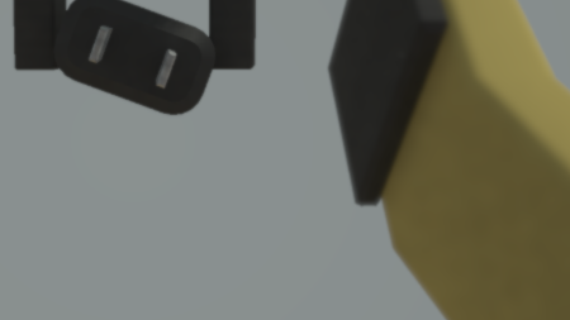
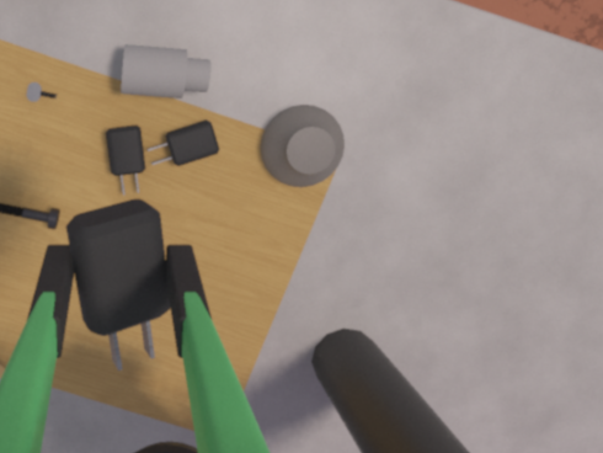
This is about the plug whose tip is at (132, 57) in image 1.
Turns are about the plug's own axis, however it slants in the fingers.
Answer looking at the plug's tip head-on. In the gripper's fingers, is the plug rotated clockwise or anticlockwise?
clockwise
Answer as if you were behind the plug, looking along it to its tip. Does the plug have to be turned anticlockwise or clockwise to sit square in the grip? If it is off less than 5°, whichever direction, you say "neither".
clockwise
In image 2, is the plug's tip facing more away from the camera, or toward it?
away
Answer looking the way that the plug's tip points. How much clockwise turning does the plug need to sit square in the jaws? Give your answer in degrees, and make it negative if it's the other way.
21
